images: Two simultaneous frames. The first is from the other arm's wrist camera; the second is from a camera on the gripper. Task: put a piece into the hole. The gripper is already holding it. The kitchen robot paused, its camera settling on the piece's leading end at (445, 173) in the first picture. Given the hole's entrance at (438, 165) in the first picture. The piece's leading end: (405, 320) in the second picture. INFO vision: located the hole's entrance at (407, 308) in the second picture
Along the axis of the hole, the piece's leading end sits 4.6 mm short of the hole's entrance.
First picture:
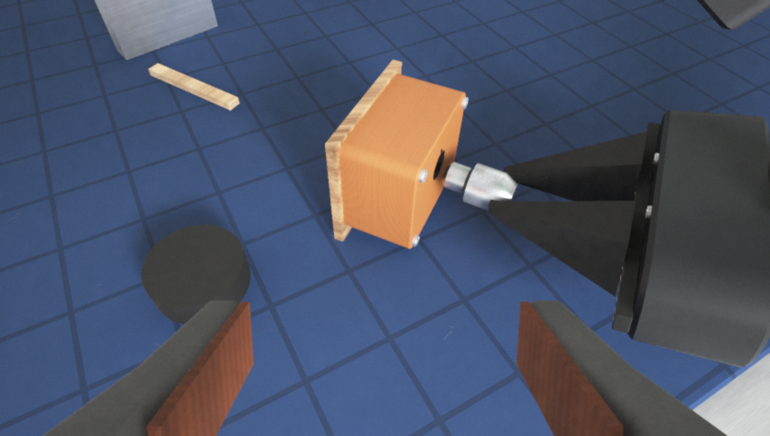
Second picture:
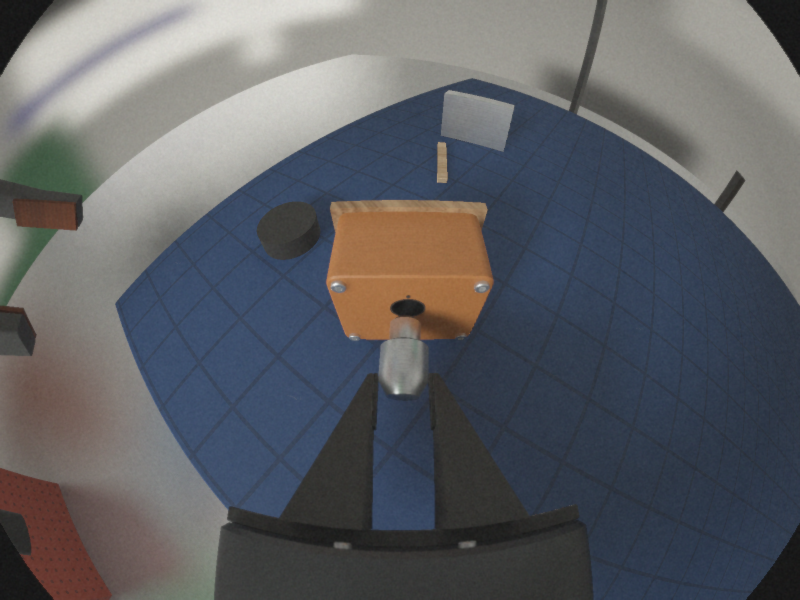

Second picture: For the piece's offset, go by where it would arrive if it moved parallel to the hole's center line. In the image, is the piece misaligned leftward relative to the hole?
Yes

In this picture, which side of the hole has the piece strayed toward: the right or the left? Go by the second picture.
It has strayed toward the left.

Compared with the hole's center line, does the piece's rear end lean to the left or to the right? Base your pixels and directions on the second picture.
left

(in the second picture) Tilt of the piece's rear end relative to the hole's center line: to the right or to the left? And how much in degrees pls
left, 2°

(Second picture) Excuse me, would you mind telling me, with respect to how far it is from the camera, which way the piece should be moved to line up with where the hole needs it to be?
Nearer the camera

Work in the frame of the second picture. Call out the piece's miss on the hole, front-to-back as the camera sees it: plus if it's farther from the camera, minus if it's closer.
+3 mm
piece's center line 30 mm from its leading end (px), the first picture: (500, 193)
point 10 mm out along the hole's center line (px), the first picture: (457, 171)
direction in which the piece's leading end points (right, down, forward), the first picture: [-0.89, -0.36, 0.28]
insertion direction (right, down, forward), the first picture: [-0.91, -0.33, 0.25]
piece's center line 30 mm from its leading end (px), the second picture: (403, 383)
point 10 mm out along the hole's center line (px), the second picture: (408, 327)
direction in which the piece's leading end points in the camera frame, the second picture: [0.04, -0.84, 0.53]
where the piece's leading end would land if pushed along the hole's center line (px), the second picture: (405, 311)
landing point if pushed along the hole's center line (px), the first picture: (437, 170)

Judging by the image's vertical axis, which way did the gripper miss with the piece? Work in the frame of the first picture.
Down
